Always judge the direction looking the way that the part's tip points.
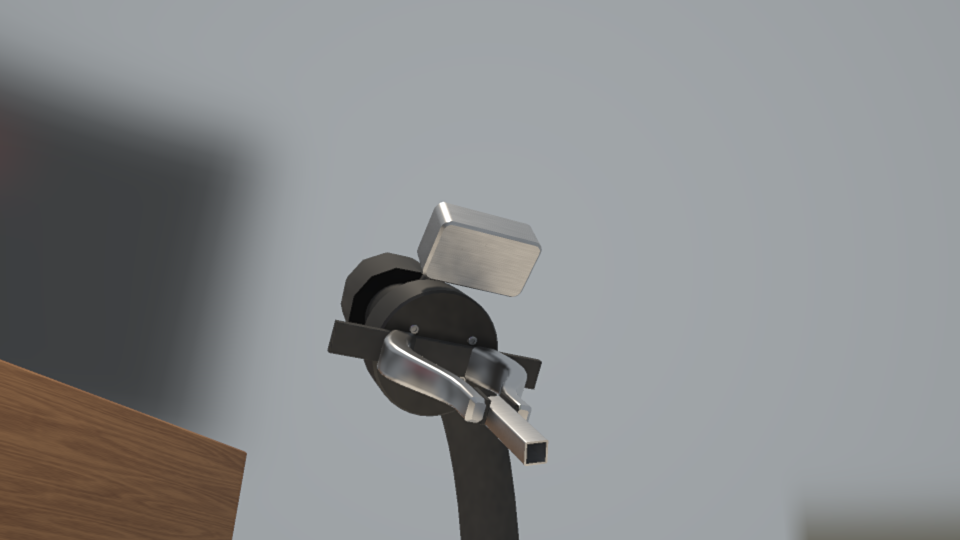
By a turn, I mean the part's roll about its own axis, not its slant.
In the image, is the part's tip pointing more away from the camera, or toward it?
toward
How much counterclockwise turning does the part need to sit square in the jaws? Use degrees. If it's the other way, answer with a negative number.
14
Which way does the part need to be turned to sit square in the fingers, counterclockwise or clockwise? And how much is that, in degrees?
14° counterclockwise
